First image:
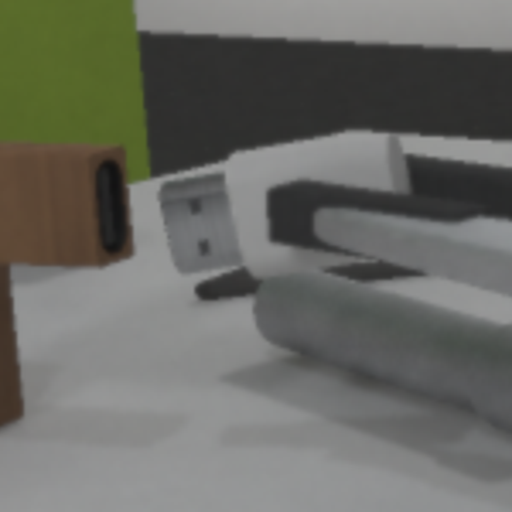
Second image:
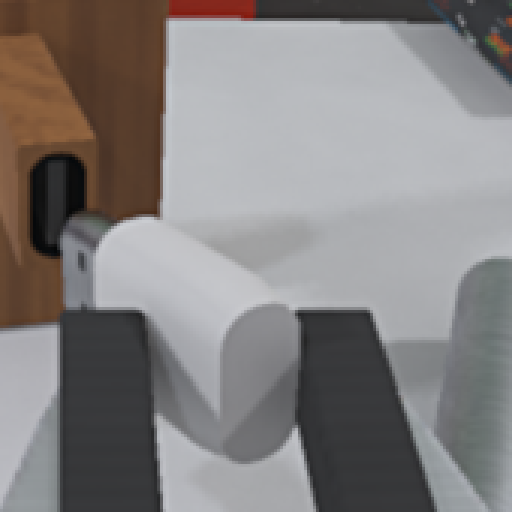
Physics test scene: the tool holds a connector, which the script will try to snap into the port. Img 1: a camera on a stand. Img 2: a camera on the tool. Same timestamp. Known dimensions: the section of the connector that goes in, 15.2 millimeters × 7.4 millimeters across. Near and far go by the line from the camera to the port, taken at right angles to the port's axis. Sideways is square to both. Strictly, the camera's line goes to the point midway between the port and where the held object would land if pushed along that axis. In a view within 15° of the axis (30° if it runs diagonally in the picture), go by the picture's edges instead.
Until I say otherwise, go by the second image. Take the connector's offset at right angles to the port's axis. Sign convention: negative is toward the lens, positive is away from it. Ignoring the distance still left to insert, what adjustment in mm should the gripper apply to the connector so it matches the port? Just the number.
-4.0

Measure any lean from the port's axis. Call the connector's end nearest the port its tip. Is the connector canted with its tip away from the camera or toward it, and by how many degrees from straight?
Tip away from the camera, 3°

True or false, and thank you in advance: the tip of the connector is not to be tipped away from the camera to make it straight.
True

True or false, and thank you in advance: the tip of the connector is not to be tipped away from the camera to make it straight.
True

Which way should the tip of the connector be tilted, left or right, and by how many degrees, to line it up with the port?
Right, 17 degrees

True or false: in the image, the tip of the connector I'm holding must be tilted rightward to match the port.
True

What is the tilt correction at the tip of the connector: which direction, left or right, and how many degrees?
Right, 17°
